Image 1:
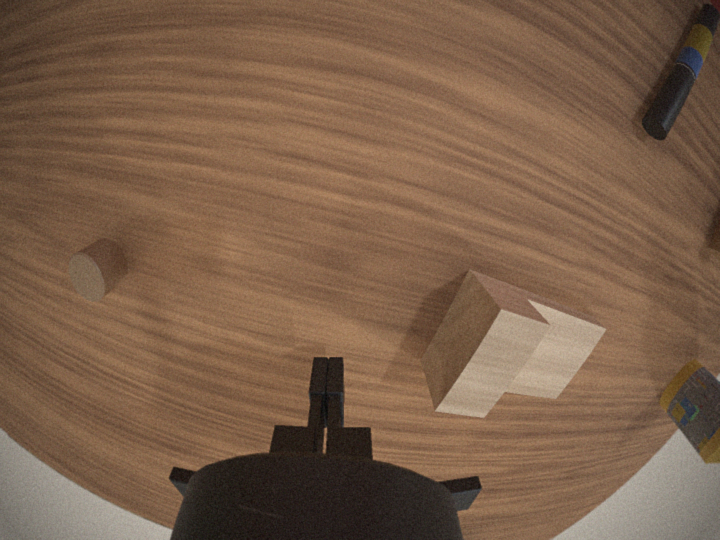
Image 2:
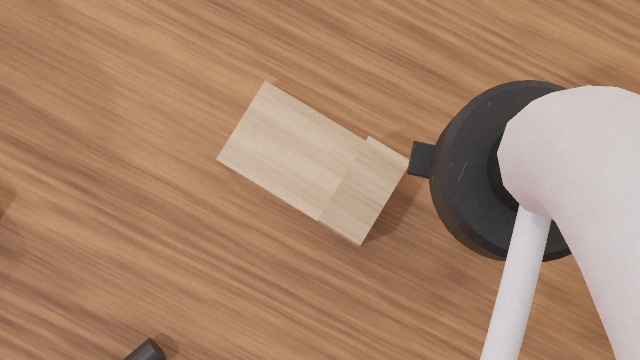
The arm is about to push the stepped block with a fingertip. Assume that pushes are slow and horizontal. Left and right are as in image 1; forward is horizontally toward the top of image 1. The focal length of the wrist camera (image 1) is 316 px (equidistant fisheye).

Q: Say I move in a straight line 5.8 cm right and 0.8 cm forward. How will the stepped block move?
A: It slides along with almost no turn.

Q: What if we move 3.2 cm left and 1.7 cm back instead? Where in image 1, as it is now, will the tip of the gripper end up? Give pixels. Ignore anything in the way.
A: (269, 398)
